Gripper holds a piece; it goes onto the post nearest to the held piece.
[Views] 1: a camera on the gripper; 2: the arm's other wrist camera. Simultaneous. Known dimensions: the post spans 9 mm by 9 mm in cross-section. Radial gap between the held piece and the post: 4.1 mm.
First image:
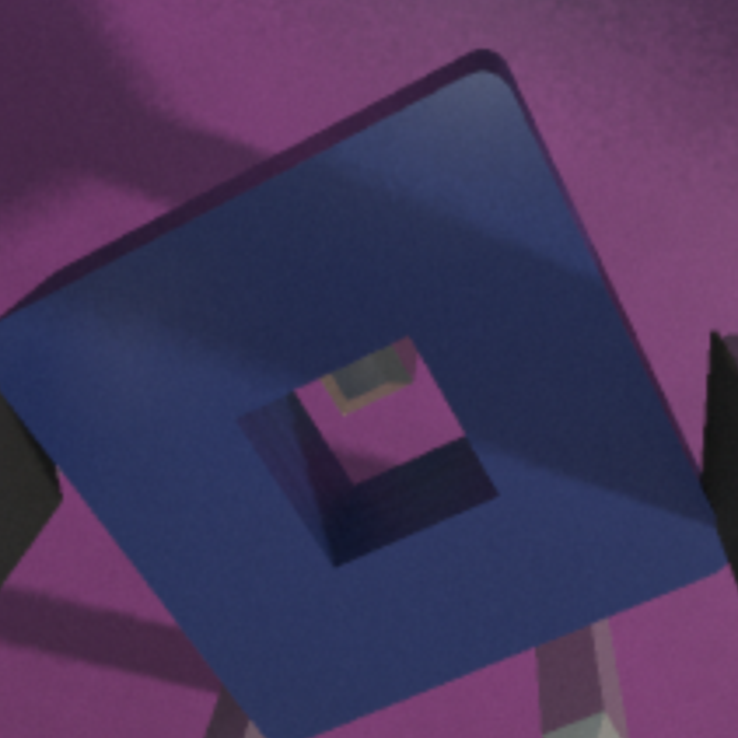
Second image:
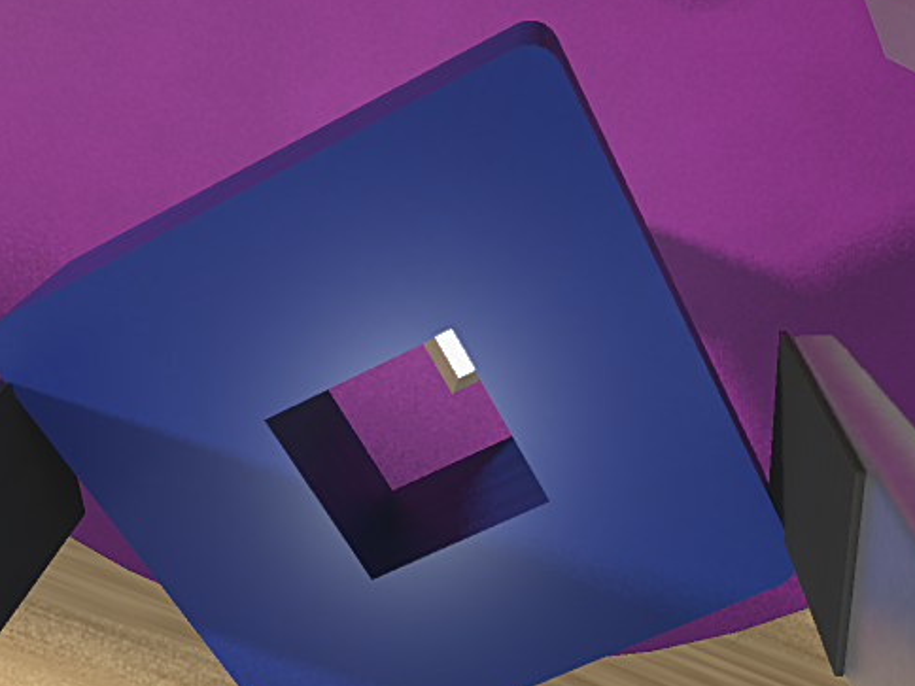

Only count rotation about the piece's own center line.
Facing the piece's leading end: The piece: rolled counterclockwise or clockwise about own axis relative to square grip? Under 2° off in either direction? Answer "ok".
clockwise
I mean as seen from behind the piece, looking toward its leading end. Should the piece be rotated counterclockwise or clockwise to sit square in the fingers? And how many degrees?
25° clockwise
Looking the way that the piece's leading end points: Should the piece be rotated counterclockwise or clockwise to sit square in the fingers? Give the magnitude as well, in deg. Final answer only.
25° clockwise
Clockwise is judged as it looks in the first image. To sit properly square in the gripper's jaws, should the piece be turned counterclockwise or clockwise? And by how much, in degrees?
25° clockwise
